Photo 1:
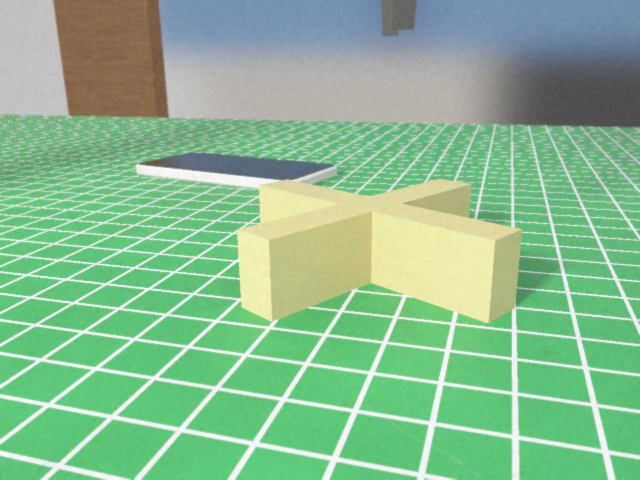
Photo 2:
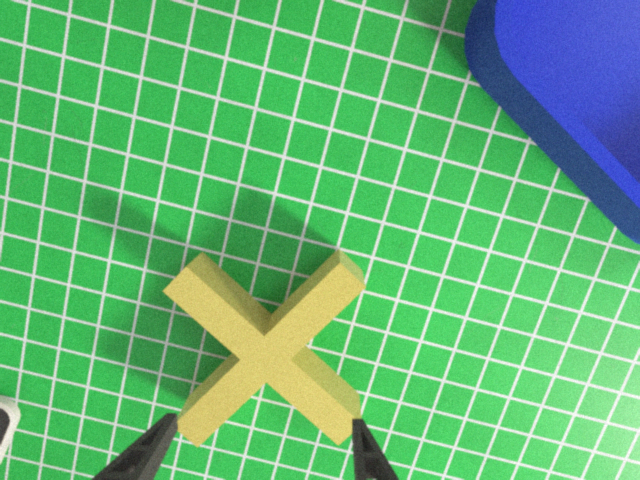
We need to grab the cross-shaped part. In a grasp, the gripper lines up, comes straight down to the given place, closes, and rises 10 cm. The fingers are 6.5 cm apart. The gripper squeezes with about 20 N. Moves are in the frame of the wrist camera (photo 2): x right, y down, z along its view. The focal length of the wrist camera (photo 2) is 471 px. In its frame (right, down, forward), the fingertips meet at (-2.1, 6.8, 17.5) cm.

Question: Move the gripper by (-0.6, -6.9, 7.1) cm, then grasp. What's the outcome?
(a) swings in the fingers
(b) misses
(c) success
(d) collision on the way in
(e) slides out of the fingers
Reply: b

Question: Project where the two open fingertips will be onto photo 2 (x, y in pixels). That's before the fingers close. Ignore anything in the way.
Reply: (207, 237) and (331, 240)

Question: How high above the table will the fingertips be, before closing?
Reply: 1.4 cm
